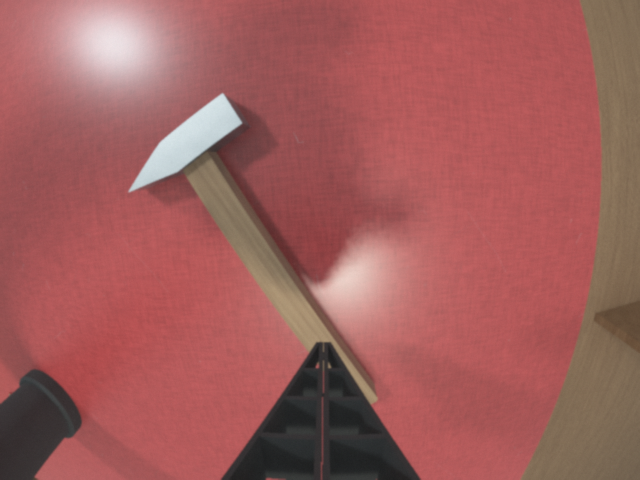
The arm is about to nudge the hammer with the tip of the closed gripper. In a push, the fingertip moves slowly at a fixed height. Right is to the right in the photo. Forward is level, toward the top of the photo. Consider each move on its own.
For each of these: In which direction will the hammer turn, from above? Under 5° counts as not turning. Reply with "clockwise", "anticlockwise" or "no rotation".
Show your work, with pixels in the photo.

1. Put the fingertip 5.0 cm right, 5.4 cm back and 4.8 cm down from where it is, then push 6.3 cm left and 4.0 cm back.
Center of mass: [205, 164]
Path: [391, 374] to [306, 414]
Looking along the push, its line passes 18.9 cm left of the center of mass.
Pushing on the left turns it clockwise.
Answer: clockwise

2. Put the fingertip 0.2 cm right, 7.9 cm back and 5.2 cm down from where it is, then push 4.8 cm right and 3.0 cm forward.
Center of mass: [205, 164]
Path: [325, 398] to [390, 366]
Looking along the push, its line passes 18.5 cm right of the center of mass.
Pushing on the right turns it counterclockwise.
Answer: anticlockwise

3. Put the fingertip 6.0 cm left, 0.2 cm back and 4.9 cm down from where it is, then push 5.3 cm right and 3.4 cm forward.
Center of mass: [205, 164]
Path: [233, 309] to [312, 262]
Looking along the push, its line passes 8.7 cm right of the center of mass.
Pushing on the right turns it counterclockwise.
Answer: anticlockwise

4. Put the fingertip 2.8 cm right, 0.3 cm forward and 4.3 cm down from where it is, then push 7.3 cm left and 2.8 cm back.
Center of mass: [205, 164]
Path: [368, 308] to [256, 343]
Looking along the push, its line passes 11.9 cm left of the center of mass.
Pushing on the left turns it clockwise.
Answer: clockwise

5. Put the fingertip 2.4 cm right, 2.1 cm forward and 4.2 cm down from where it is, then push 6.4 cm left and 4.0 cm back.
Center of mass: [205, 164]
Path: [364, 283] to [264, 338]
Looking along the push, its line passes 11.3 cm left of the center of mass.
Pushing on the left turns it clockwise.
Answer: clockwise
